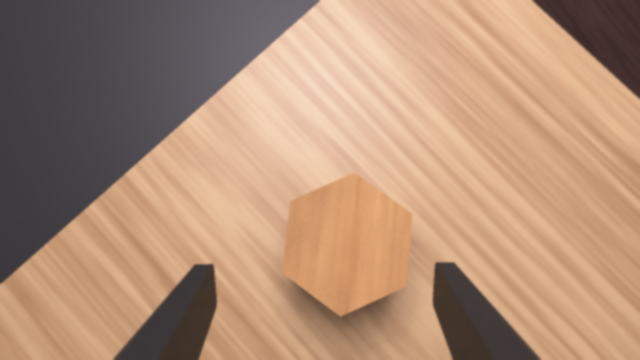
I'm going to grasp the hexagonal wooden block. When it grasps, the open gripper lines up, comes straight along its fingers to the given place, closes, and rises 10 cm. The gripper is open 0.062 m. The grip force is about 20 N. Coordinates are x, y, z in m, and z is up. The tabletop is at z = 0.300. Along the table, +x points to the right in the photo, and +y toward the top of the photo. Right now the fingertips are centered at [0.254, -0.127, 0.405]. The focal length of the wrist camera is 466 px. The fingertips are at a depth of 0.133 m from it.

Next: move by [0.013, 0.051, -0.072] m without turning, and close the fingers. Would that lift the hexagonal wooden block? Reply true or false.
false
